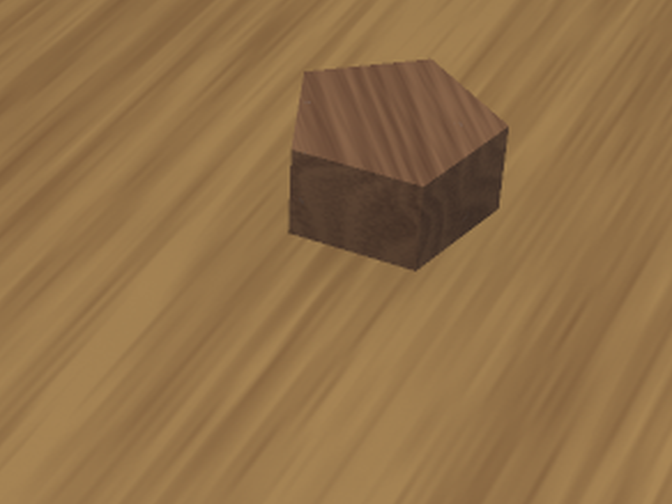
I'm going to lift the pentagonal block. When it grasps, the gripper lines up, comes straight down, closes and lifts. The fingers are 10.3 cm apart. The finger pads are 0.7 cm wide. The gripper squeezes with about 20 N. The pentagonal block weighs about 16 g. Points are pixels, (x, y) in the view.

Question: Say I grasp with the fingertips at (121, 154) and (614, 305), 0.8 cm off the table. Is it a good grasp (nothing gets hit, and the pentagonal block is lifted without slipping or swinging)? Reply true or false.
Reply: true
